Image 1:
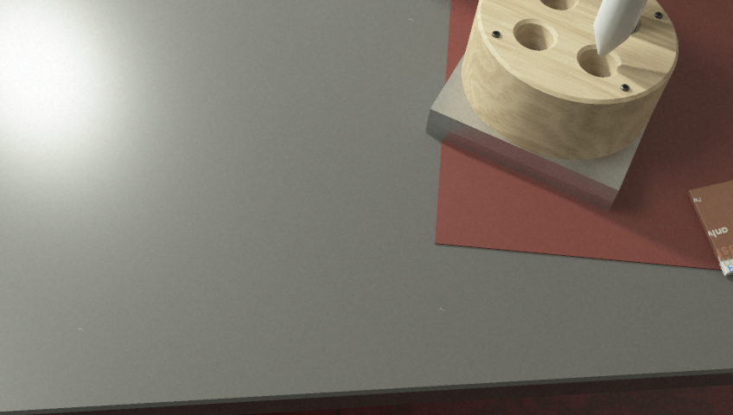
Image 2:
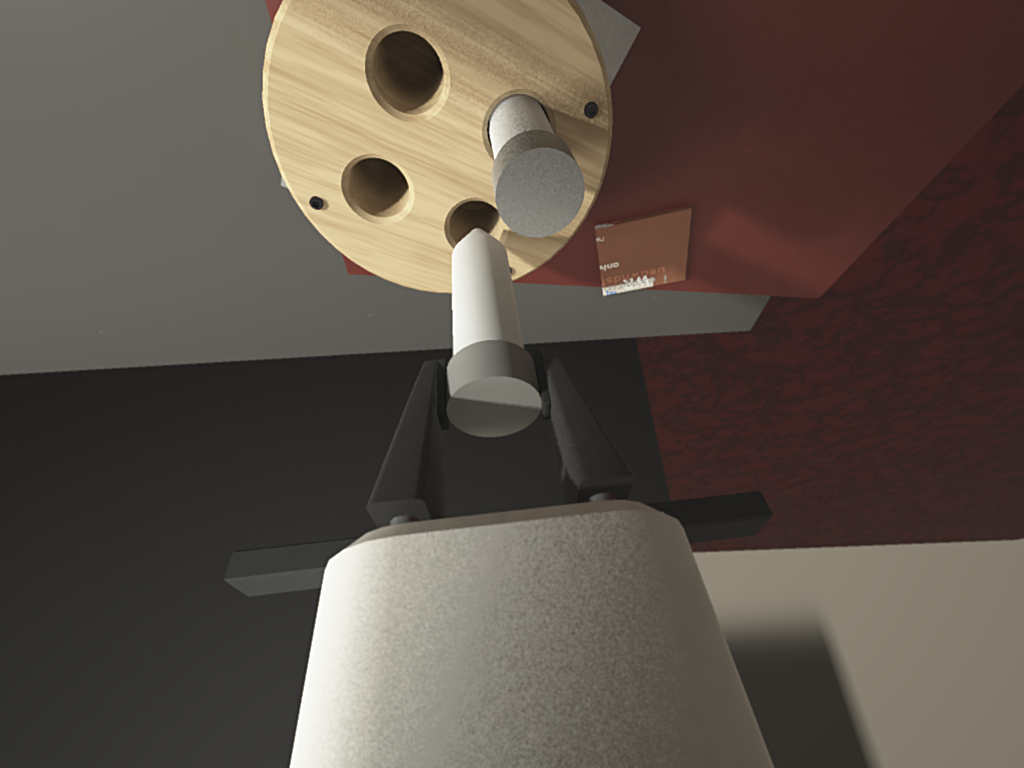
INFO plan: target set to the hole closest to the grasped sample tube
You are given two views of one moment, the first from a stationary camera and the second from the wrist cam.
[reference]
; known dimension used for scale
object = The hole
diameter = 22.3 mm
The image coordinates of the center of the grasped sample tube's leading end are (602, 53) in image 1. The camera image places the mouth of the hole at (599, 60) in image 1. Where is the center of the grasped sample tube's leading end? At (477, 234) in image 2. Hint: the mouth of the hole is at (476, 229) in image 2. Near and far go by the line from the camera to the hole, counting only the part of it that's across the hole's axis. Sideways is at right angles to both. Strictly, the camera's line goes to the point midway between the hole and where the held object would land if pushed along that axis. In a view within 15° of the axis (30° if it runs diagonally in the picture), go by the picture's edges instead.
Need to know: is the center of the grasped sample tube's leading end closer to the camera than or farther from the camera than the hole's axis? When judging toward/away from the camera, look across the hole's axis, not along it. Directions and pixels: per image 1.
farther
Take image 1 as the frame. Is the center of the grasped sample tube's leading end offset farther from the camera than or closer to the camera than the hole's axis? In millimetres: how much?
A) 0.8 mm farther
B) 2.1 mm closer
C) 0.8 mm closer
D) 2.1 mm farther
A
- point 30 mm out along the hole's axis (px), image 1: (615, 21)
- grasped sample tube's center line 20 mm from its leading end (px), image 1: (612, 27)
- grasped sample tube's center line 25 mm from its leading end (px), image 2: (481, 269)
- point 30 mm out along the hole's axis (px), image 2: (480, 270)
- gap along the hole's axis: 5.4 mm
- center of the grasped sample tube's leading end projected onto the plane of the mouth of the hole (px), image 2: (476, 227)
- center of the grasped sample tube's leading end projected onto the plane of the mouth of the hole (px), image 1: (599, 59)
